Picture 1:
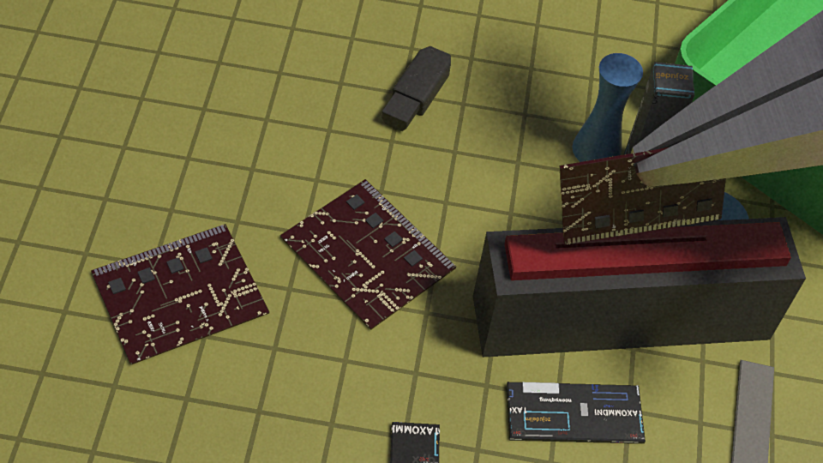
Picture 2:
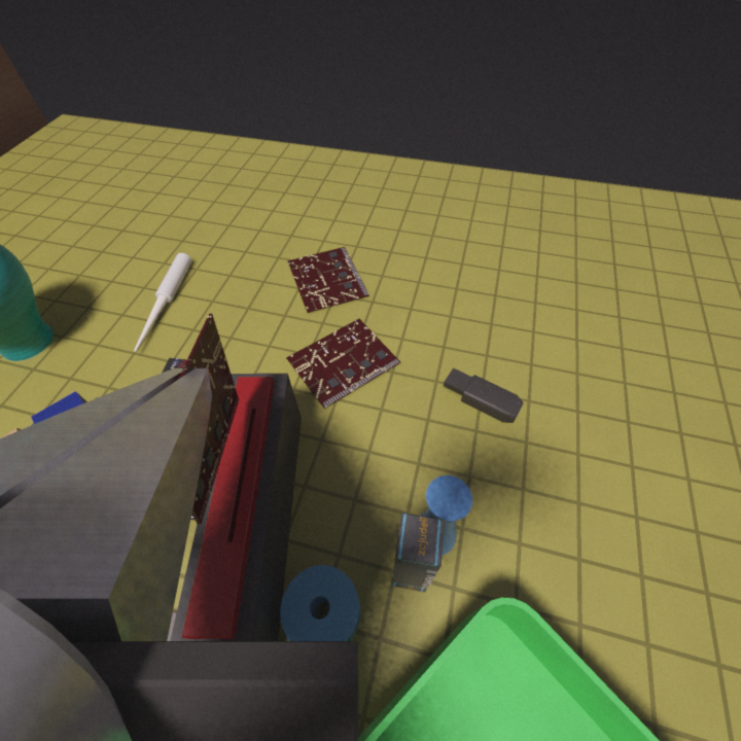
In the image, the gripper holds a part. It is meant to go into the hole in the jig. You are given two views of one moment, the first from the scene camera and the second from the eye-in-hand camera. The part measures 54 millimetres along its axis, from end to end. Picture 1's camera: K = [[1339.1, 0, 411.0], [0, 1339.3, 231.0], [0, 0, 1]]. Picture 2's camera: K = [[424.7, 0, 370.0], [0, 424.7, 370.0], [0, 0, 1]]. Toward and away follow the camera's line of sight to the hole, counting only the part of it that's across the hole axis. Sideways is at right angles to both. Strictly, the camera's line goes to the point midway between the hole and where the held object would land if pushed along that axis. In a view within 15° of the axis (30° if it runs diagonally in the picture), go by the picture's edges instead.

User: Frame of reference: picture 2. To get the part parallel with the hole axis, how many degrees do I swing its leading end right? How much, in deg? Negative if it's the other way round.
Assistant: 1

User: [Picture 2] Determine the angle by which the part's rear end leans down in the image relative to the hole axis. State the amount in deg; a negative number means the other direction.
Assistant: -12

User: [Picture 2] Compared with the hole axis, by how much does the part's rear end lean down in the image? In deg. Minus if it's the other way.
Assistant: -12
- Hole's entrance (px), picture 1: (631, 241)
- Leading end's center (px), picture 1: (642, 230)
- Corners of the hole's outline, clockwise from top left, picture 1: (558, 243), (703, 236), (704, 239), (559, 247)
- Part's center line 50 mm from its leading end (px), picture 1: (644, 158)
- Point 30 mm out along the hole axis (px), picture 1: (647, 200)
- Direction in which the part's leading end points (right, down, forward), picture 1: [0.13, 0.56, 0.82]
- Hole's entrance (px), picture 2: (242, 468)
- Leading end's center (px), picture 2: (221, 454)
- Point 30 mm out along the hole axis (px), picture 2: (224, 441)
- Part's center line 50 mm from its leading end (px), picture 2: (188, 374)
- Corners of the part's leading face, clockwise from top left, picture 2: (235, 402), (238, 402), (202, 521), (198, 521)
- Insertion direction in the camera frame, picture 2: [0.01, 0.58, 0.82]
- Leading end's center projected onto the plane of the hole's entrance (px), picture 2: (231, 468)
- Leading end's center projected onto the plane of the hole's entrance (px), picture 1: (634, 252)
